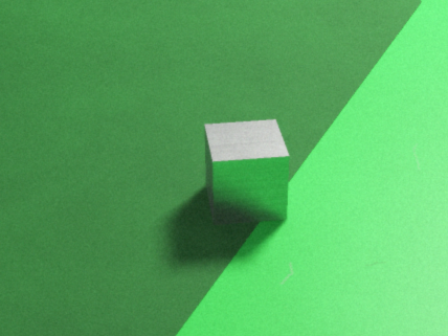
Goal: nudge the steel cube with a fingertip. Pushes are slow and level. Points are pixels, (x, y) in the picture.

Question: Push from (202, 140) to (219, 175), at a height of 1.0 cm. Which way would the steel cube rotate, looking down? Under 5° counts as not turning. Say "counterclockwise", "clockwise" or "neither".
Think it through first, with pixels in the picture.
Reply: In the picture, it goes mostly down.
The center of mass is at (245, 171). Projected to the push's height, it's at (245, 179).
The push's line passes left of the center of mass.
Pushing down, left of the center of mass, turns it counterclockwise.
Answer: counterclockwise
